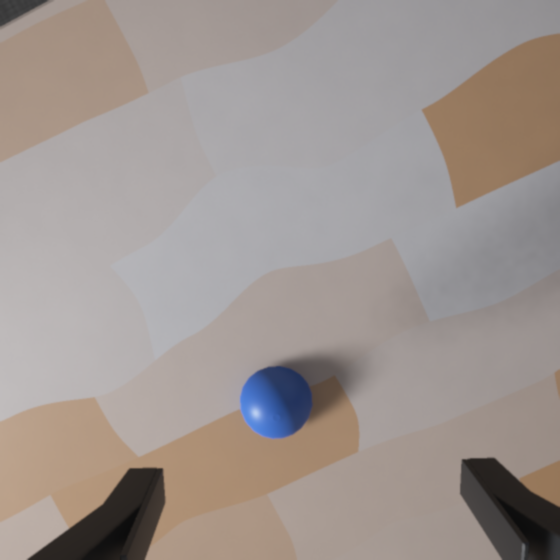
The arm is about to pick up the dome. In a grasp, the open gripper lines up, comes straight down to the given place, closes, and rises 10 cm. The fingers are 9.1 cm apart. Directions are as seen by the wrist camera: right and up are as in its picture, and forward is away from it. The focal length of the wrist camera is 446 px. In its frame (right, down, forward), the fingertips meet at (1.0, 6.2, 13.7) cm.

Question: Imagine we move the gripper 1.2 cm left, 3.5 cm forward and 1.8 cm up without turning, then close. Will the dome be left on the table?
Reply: Yes.

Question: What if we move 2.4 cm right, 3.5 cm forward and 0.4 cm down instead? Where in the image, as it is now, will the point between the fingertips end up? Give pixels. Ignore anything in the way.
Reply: (367, 450)

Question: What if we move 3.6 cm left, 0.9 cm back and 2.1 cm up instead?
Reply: (190, 422)

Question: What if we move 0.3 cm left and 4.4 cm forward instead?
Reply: (298, 431)

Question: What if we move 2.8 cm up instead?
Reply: (311, 390)
